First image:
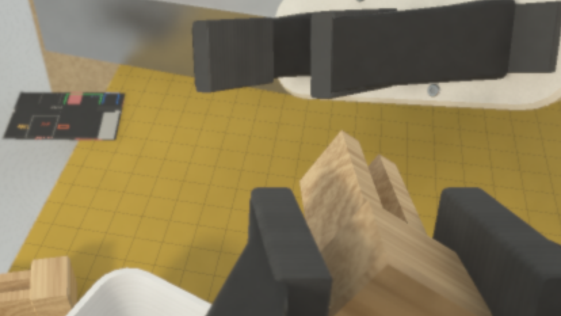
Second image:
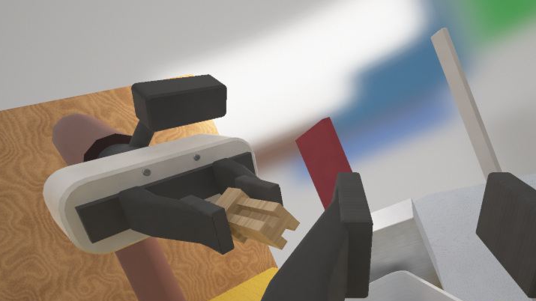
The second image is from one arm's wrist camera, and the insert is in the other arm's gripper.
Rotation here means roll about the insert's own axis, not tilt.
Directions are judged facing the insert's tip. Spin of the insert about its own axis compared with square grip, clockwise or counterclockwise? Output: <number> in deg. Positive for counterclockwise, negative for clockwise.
+31
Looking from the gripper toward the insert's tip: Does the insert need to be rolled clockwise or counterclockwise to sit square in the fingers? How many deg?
Counterclockwise, 31°
